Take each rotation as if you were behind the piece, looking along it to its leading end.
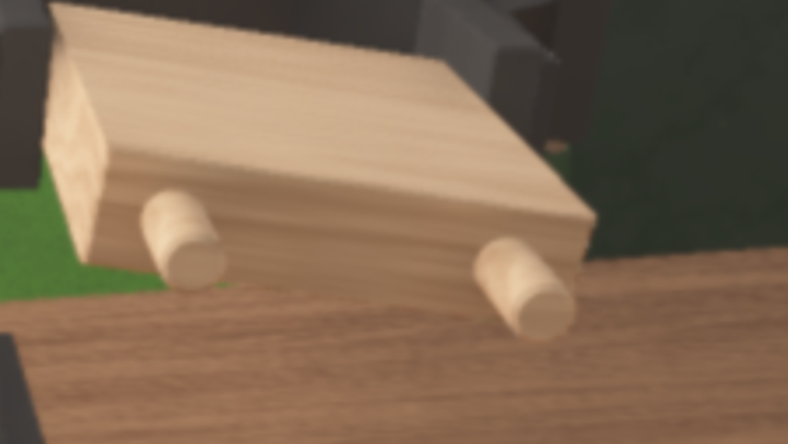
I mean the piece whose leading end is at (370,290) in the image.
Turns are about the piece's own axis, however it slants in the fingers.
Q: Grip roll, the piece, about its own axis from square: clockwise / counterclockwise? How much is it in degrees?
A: 6° counterclockwise

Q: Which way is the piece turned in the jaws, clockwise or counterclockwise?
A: counterclockwise
